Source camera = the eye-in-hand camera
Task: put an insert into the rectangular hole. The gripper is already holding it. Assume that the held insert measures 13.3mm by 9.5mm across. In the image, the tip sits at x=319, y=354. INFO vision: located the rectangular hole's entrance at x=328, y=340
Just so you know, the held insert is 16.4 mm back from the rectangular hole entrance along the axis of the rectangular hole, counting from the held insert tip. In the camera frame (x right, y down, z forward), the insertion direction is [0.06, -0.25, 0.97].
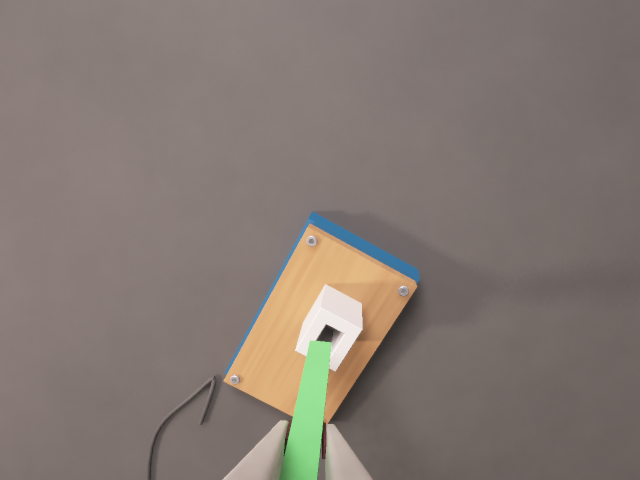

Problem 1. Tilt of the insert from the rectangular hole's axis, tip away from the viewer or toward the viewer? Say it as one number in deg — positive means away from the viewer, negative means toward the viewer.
1
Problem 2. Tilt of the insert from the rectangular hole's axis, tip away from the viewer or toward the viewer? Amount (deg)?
1° away
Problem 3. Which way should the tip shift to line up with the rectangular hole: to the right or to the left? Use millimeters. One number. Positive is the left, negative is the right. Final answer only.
-3.1
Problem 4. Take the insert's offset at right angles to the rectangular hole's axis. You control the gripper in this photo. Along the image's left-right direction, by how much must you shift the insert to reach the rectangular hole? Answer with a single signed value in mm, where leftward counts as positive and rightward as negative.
-3.1 mm
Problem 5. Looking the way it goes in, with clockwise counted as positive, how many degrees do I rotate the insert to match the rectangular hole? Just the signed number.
+24
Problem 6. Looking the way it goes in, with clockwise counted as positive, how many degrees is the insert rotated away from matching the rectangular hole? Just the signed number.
-24
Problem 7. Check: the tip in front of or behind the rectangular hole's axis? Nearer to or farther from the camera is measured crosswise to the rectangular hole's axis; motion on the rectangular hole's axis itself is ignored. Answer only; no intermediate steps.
in front
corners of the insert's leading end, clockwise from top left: x=311, y=340, x=330, y=342, x=328, y=368, x=309, y=366
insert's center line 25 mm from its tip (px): x=314, y=387
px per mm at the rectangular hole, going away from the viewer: 1.9
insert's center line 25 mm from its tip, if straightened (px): x=314, y=389
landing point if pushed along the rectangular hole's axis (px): x=322, y=336
